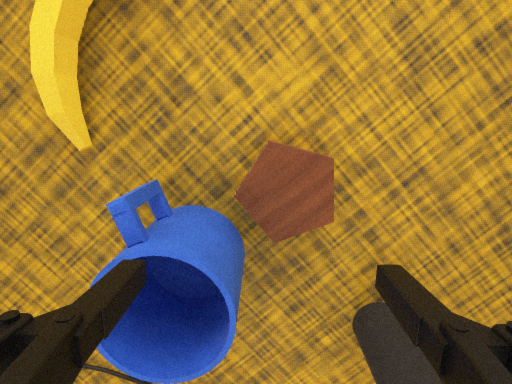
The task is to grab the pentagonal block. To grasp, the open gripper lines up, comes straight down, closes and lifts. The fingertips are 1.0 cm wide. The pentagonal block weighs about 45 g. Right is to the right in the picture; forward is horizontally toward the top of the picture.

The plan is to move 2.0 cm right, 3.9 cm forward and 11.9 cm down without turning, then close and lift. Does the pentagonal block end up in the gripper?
No
